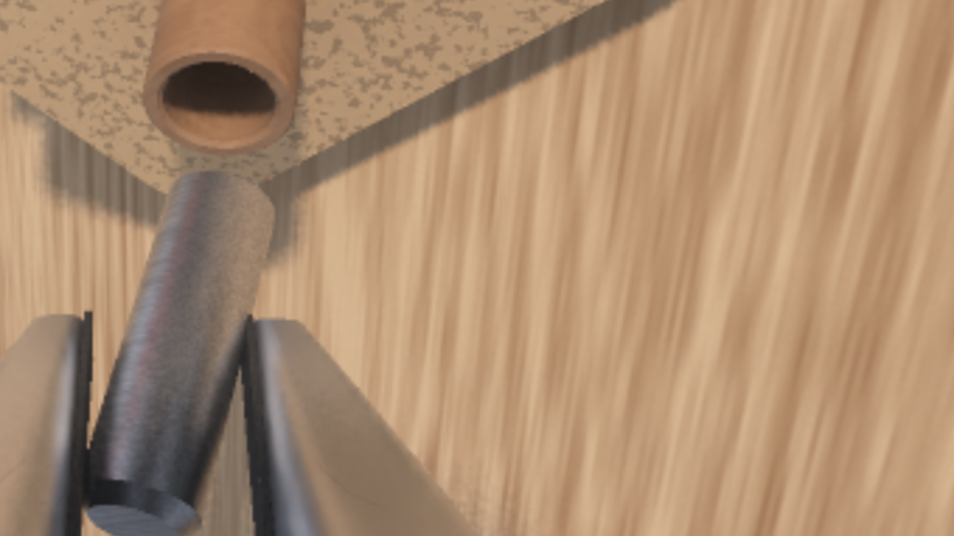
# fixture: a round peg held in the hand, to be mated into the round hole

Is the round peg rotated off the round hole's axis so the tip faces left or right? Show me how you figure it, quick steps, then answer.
Tip at [224, 195]
30 mm back along its center line: [149, 467]
If it were straight, that would be at [185, 472]
The difference has a component of 36.5 px left
At about 11.85 px/mm, that's 36.5 / 11.85 = 3.1 mm
Its tail end leans asin(3.1 / 30) = 6° that way, so its tip points right
=> Right
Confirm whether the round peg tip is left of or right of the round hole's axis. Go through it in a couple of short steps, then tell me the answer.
Tip at [224, 195], round hole at [218, 106]
Gap along the axis ≈ 13.5 mm
Pushed straight in, it lands at [237, 98]
Its miss has a component of 18.0 px right
Scale that way ≈ 9.26 px/mm
Offset = 18.0 / 9.26 = 1.9 mm
=> Right
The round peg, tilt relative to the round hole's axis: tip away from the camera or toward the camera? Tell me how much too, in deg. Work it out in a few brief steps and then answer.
If it were straight, the round peg would be seen about 52° from end-on
It's seen about 53° from end-on
Its tail end leans 53 - 52 = 1° away from the camera, so its tip points toward the camera
=> 1° toward
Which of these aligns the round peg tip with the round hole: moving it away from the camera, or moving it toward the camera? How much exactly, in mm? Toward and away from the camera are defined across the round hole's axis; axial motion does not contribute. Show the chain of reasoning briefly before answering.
Tip at [224, 195], round hole at [218, 106]
Gap along the axis ≈ 13.5 mm
Pushed straight in, it lands at [237, 98]
Its miss has a component of 10.7 px toward the camera
Scale that way ≈ 6.41 px/mm
Offset = 10.7 / 6.41 = 1.7 mm
=> 1.7 mm away
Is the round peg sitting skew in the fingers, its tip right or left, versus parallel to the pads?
Right
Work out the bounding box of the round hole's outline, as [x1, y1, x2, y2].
[162, 65, 275, 145]
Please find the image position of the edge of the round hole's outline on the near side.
[223, 66]
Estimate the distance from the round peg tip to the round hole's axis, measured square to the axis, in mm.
2.6
